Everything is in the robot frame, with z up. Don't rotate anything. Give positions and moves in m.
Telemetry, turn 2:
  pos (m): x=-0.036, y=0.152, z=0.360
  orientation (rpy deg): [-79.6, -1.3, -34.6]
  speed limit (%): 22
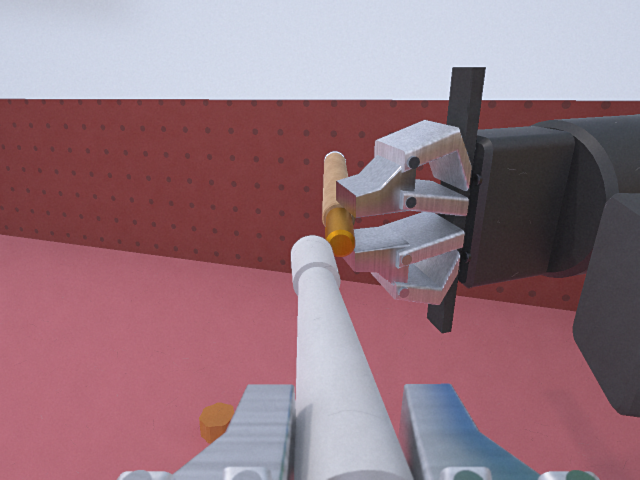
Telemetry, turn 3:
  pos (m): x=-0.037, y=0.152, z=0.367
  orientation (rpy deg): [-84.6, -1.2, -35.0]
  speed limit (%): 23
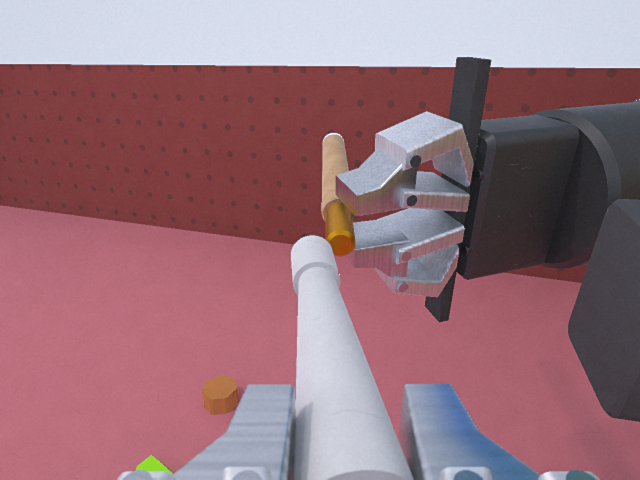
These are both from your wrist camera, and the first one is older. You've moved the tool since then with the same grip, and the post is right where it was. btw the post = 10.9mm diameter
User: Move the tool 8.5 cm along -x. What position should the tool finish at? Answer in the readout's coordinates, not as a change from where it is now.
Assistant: x=-0.122, y=0.152, z=0.367
